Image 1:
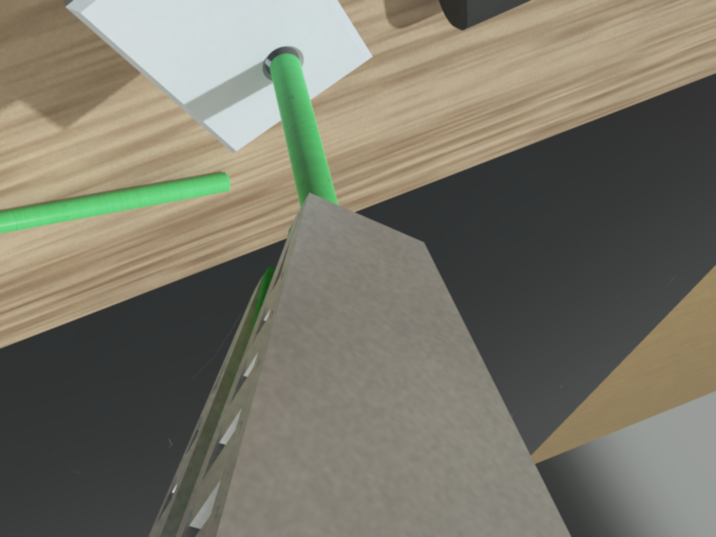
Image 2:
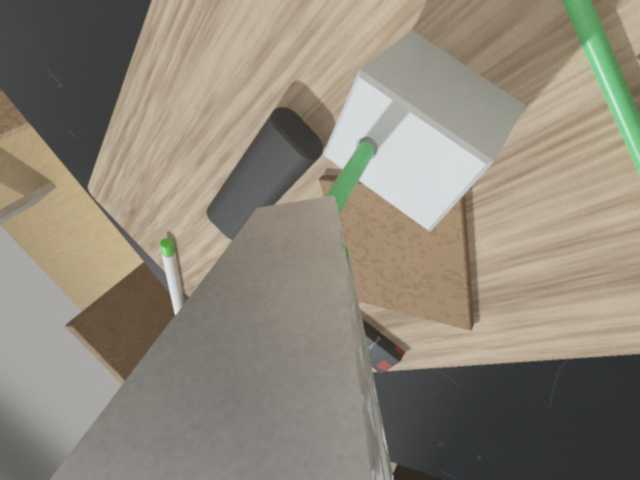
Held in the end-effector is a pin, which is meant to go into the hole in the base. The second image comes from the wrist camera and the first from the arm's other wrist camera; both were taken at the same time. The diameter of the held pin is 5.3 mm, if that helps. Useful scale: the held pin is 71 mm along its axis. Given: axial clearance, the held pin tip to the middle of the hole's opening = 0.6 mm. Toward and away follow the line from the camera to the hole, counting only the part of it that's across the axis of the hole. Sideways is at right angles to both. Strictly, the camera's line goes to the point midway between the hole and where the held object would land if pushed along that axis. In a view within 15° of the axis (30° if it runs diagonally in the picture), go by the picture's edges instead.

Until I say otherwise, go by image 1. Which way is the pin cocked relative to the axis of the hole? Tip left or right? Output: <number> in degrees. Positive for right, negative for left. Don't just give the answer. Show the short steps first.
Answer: Tip at [285, 65]
20 mm back along its center line: [304, 144]
If it were straight, that would be at [327, 147]
The difference has a component of 19.3 px left
At about 6.52 px/mm, that's 19.3 / 6.52 = 3.0 mm
Its tail end leans asin(3.0 / 20) = 9° that way, so its tip points right
So: 9

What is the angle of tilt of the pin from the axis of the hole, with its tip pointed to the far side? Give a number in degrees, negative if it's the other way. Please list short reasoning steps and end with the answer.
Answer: Tip at [285, 65]
20 mm back along its center line: [304, 144]
If it were straight, that would be at [327, 147]
The difference has a component of 11.4 px to the near side
At about 4.28 px/mm, that's 11.4 / 4.28 = 2.7 mm
Its tail end leans asin(2.7 / 20) = 8° that way, so its tip points to the far side
So: 8

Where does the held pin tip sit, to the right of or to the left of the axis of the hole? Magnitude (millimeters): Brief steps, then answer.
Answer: Tip at [285, 65], hole at [283, 64]
Gap along the axis ≈ 0.6 mm
Pushed straight in, it lands at [283, 62]
Its miss has a component of 1.1 px right
Scale that way ≈ 5.9 px/mm
Offset = 1.1 / 5.9 = 0.2 mm
So: right, 0.2 mm

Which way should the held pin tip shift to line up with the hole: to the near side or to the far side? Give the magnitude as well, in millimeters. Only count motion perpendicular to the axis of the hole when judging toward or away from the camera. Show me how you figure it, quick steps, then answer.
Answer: Image 1: tip at [285, 65], hole at [283, 64]
Image 2: tip at [366, 149], hole at [366, 147]
Let g be the gap along the axis, d the offset away from image 1's camera, and s the offset to the right in image 1
s ≈ 0.2 mm
In image 1 it looks 0.3 mm out along the axis: 0.68 g + 0.73 d = 0.3
In image 2 it looks 0.2 mm across the axis (right is positive): -1.0 d + 0.07 s = 0.2
Solving: g = 0.6 mm, d = -0.2 mm
So: far side, 0.2 mm

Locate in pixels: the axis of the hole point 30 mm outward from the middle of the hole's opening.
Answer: [349, 192]

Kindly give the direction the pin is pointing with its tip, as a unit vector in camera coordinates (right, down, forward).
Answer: [-0.21, -0.78, 0.59]

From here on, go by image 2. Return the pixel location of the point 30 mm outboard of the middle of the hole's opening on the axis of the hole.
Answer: [311, 203]

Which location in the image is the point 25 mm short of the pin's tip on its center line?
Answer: [338, 195]

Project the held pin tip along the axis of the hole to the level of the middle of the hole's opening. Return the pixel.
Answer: [367, 148]
